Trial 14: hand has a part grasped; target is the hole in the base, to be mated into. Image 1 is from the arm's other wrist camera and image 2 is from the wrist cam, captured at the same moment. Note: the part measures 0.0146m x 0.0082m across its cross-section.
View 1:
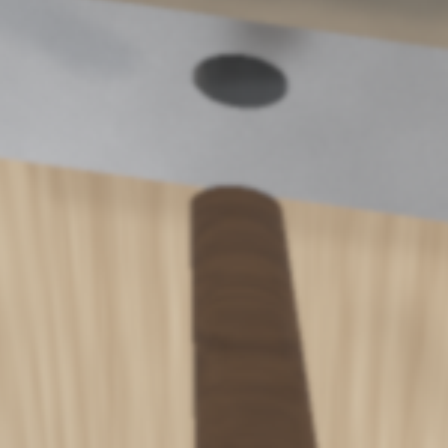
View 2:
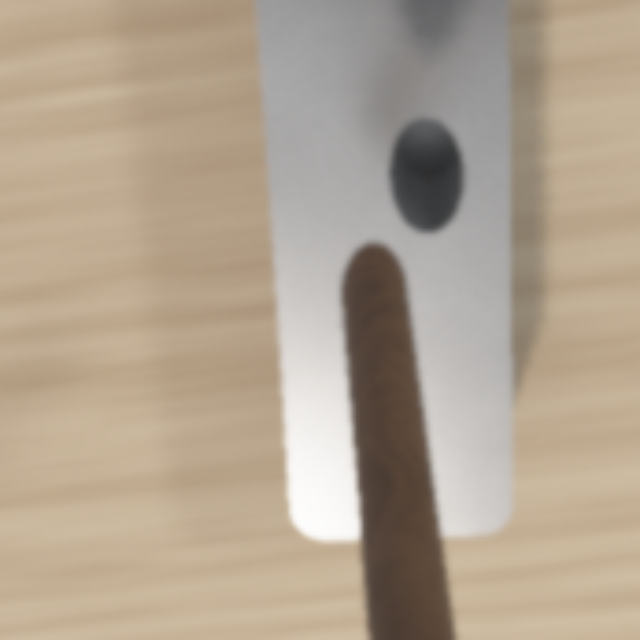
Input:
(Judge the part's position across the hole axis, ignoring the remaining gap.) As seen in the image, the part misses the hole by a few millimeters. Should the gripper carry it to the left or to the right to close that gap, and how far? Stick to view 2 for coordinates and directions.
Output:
To the right, 5.9 mm
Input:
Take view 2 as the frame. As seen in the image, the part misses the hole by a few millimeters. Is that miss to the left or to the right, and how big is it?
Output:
To the left, 5.9 mm
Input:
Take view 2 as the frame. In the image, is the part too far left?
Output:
Yes
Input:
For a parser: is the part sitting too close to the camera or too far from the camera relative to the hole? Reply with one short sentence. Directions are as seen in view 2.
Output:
It is too far from the camera.
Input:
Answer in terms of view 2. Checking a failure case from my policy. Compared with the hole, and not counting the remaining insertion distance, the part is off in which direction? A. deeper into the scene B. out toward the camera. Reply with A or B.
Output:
A
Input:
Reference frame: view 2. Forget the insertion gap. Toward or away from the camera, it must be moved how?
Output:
Toward the camera
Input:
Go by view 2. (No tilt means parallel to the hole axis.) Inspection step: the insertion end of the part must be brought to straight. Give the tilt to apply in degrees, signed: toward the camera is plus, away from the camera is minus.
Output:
-6°
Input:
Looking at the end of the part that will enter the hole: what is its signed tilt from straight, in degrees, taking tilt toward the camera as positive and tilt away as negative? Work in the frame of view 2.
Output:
6°
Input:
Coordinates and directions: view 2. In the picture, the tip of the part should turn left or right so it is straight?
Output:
right
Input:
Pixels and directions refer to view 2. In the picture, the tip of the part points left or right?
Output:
left
